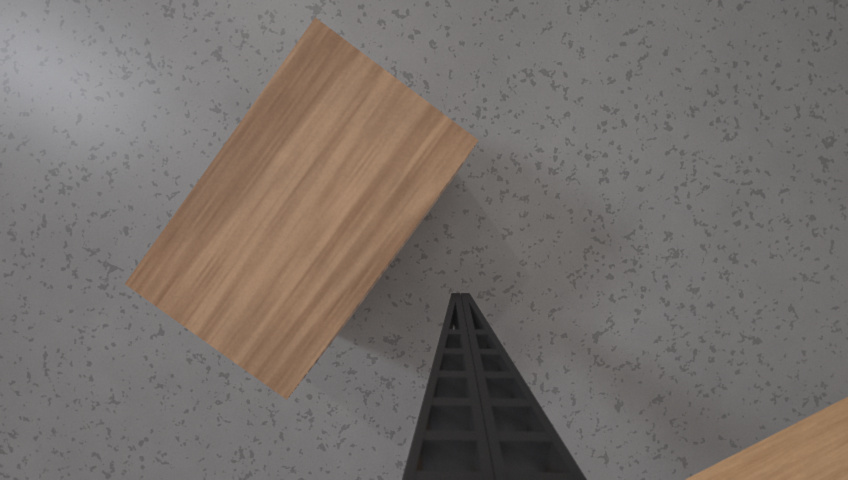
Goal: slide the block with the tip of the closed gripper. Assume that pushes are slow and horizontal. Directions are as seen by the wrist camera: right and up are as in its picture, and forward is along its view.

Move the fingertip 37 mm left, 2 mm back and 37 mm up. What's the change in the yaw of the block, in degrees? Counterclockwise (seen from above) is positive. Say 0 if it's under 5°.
14

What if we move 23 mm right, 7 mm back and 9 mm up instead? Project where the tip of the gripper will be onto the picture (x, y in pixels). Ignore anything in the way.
(532, 280)

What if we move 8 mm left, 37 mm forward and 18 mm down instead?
(434, 328)

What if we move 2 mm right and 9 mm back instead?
(468, 309)
